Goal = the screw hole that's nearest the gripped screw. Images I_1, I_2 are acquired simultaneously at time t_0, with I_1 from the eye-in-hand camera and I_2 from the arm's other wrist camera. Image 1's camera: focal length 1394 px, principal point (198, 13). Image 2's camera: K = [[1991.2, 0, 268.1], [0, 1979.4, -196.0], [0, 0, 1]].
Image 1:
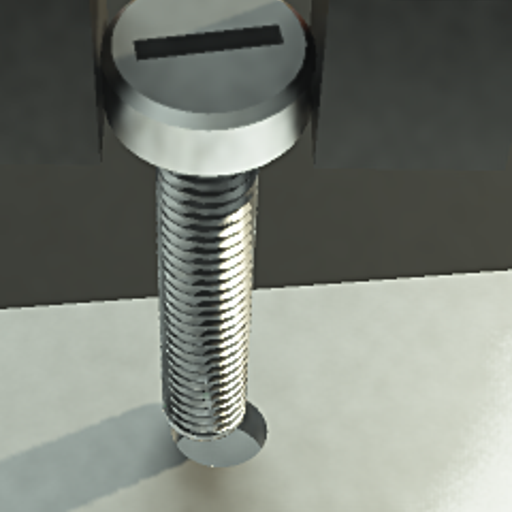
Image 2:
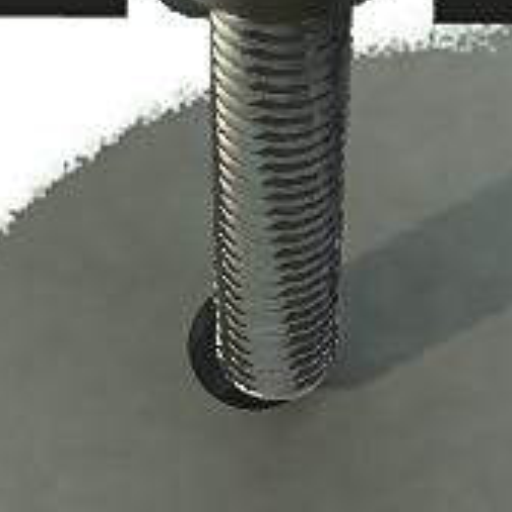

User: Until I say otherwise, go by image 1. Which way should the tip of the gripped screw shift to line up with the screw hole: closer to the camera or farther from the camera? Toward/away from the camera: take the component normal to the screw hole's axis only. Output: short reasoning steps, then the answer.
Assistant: Image 1: tip at (204, 405), screw hole at (219, 429)
Image 2: tip at (276, 349), screw hole at (254, 343)
Let g be the gap along the axis, d the offset away from image 1's camera, and s the offset to the right in image 1
s ≈ -1.5 mm
In image 1 it looks 2.1 mm out along the axis: 0.67 g + 0.74 d + 0.01 s = 2.1
In image 2 it looks -0.4 mm out along the axis: 0.34 g - 0.94 d + 0.09 s = -0.4
Solving: g = 2.0 mm, d = 1.0 mm
Final answer: closer
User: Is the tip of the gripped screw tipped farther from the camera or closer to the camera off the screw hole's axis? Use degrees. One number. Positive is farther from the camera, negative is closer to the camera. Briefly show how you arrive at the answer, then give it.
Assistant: If it were straight, the gripped screw would be seen about 43° from end-on
It's seen about 31° from end-on
Its rear end leans 43 - 31 = 12° closer to the camera, so its tip points farther from the camera
Final answer: 12
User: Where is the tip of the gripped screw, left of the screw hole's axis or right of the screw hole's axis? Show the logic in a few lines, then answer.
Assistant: Tip at (204, 405), screw hole at (219, 429)
Gap along the axis ≈ 1.9 mm
Pushed straight in, it lands at (203, 420)
Its miss has a component of 16.1 px left
Scale that way ≈ 10.69 px/mm
Offset = 16.1 / 10.69 = 1.5 mm
Final answer: left
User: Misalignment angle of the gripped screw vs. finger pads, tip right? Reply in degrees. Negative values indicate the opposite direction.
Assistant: 0
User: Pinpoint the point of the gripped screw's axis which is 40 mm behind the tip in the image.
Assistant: (207, 113)
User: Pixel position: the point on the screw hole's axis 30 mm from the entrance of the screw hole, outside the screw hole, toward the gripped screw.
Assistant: (229, 173)
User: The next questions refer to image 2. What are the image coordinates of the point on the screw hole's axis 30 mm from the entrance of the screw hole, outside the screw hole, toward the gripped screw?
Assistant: (244, 152)
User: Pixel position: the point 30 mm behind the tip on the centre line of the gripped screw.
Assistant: (280, 57)
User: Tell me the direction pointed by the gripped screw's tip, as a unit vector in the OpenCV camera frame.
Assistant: [0.00, 0.73, 0.68]
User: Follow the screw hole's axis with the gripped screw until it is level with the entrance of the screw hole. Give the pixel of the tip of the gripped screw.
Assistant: (276, 359)
